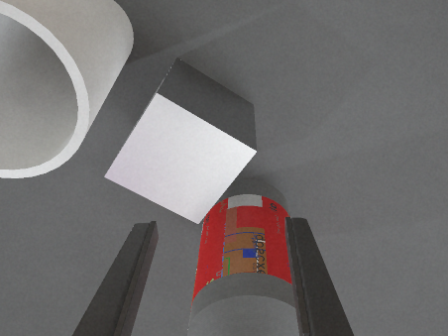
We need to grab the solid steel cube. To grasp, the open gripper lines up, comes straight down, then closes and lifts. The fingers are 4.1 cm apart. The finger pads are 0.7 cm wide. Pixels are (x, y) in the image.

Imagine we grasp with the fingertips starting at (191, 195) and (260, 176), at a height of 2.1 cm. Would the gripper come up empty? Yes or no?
Yes
